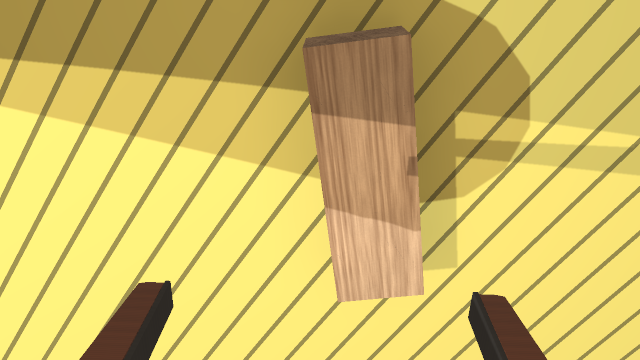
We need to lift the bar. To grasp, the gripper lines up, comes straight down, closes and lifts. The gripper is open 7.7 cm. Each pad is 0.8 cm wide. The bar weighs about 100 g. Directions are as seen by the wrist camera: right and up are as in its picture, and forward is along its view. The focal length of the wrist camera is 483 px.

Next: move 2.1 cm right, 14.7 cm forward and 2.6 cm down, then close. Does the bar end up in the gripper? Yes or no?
No

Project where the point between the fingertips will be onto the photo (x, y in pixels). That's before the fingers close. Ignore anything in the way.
(356, 281)

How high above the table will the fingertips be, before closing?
0.8 cm

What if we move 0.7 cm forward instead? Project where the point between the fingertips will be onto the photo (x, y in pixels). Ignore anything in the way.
(320, 293)

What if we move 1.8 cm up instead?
(320, 231)

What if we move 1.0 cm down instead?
(320, 336)

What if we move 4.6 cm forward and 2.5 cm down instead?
(320, 338)

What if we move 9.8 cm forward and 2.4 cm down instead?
(320, 298)

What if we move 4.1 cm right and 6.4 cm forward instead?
(425, 258)
